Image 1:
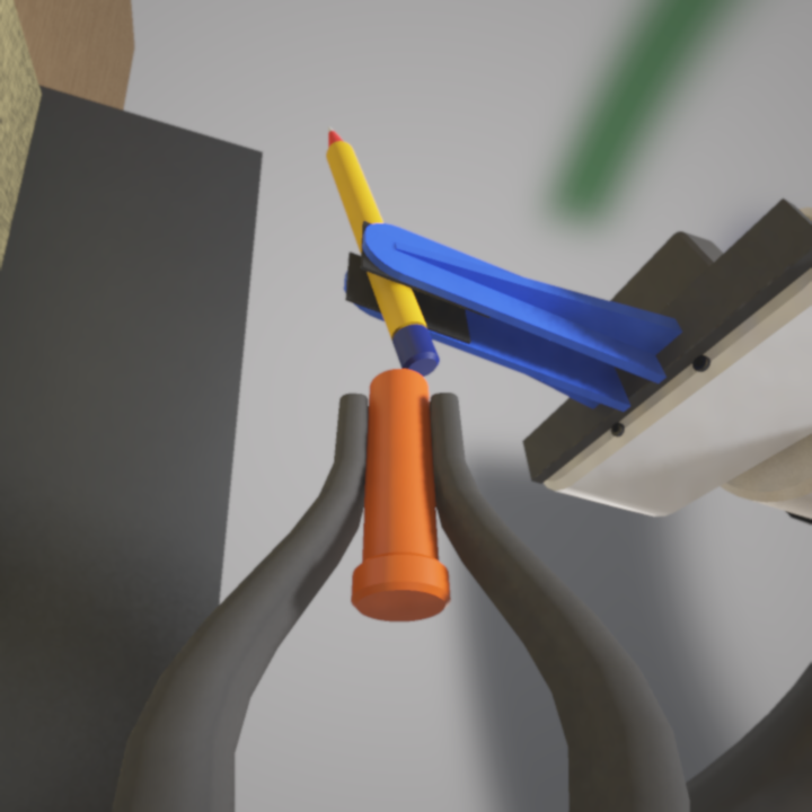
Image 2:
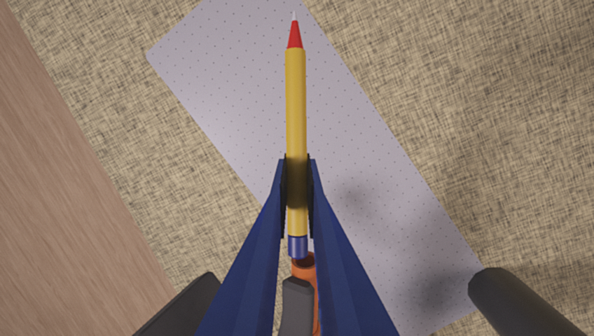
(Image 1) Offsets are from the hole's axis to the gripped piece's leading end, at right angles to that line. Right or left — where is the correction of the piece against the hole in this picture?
Left
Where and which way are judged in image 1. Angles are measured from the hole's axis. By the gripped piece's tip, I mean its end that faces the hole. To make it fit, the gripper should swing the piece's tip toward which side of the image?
Left
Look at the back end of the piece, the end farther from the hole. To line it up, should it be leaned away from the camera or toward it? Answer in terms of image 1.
Away
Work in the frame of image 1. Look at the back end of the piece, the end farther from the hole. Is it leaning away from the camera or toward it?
Toward it
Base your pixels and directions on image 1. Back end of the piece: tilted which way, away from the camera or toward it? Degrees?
Toward the camera, 9°
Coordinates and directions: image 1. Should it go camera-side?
No.
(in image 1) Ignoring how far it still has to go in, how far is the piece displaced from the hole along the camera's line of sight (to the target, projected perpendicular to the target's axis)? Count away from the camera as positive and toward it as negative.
-1.0 mm
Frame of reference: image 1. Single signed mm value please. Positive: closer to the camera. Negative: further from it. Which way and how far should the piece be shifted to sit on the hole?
-1.0
